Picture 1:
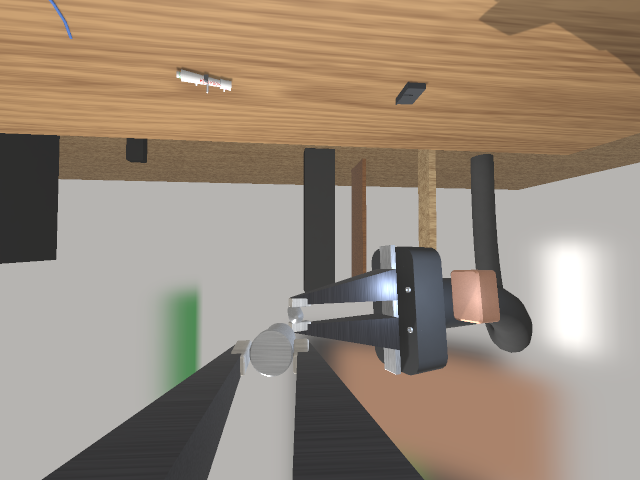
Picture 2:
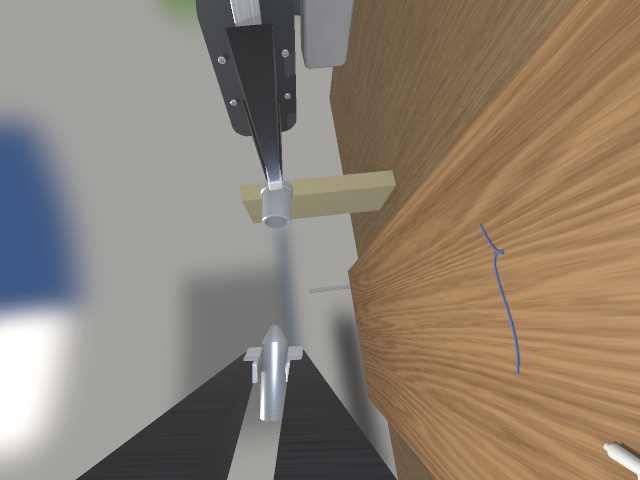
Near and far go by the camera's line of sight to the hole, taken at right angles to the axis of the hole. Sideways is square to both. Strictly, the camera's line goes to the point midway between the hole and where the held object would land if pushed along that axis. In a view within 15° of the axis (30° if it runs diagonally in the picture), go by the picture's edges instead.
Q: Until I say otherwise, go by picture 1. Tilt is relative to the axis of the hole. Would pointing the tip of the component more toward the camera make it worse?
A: Yes
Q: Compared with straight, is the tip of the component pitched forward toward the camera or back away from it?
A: The tip is pitched forward toward the camera.
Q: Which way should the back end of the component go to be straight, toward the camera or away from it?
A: Toward the camera, by 6°.
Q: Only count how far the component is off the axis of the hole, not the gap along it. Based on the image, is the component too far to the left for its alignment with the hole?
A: No
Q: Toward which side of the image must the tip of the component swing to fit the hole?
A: Left
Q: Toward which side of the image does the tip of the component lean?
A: Right
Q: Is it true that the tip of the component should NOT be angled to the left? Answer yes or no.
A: no
